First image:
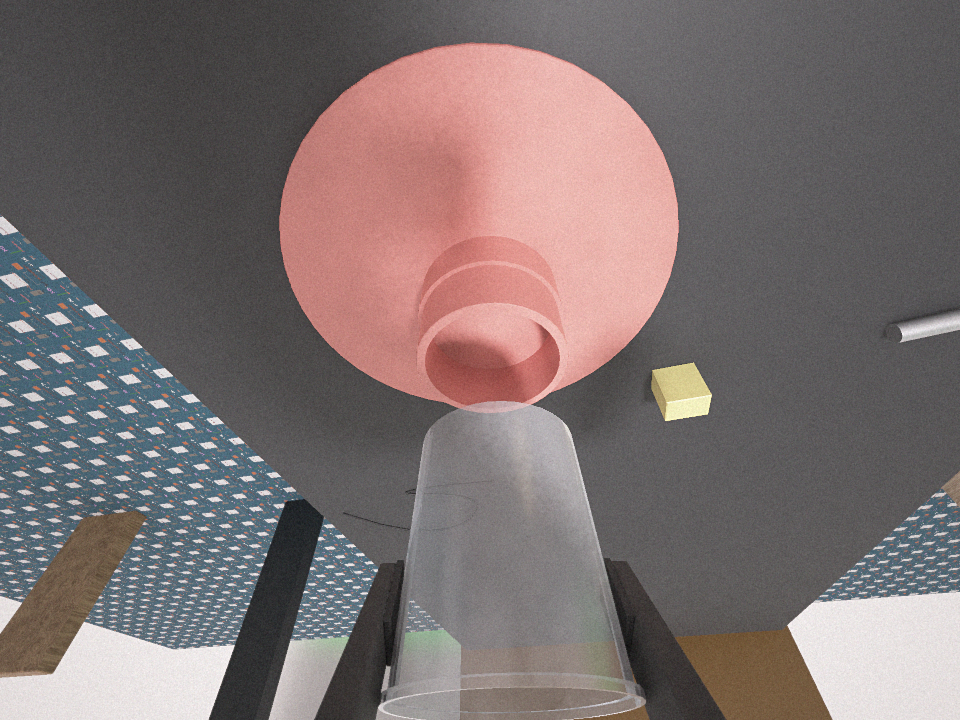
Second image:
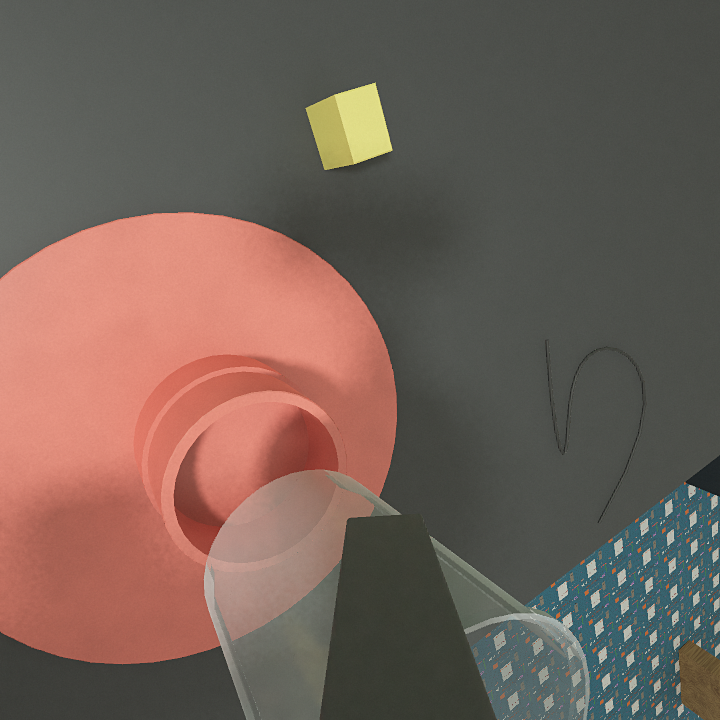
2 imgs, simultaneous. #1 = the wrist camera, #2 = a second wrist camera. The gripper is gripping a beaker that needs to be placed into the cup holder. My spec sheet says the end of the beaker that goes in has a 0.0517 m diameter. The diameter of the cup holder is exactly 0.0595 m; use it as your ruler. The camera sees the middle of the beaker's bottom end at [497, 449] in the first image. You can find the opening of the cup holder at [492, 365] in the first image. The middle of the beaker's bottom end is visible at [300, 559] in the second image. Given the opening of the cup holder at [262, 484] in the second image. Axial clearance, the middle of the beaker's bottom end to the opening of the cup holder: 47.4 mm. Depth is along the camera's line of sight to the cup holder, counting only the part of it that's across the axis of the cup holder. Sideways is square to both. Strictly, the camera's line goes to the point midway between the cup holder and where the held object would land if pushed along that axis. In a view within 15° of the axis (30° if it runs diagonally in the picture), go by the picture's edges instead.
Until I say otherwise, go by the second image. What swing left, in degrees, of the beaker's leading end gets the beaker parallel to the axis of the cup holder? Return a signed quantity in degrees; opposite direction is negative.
0
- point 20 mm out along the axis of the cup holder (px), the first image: [494, 399]
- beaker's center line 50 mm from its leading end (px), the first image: [506, 612]
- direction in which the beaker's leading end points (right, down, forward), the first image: [-0.01, -0.69, 0.72]
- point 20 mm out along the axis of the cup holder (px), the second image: [282, 509]
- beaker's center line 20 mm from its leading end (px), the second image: [332, 603]
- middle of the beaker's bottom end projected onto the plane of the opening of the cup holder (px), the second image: [246, 488]
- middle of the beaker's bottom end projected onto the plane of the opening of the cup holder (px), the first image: [492, 356]
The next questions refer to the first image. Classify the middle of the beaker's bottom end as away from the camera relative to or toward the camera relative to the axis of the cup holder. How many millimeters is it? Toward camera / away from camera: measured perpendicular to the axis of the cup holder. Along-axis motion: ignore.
toward, 5 mm
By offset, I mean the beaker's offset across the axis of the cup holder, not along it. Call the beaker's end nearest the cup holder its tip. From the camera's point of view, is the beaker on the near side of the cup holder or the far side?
The near side.
